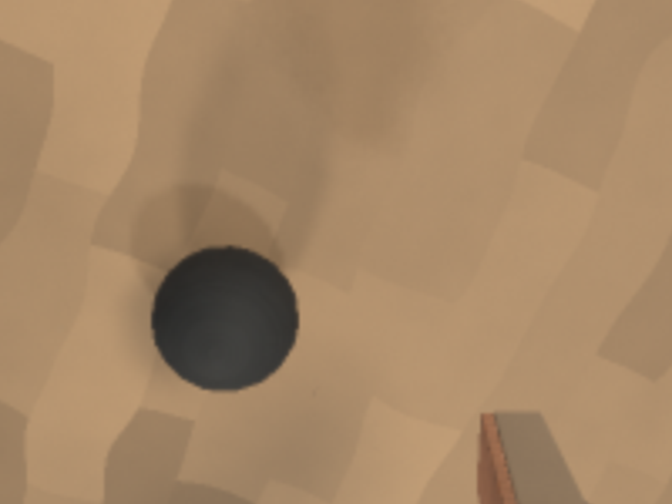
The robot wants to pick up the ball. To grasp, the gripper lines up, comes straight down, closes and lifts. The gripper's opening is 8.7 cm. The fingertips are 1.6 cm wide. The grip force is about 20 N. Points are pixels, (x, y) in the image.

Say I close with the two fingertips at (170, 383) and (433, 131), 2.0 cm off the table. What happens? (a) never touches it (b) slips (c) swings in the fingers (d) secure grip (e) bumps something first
d
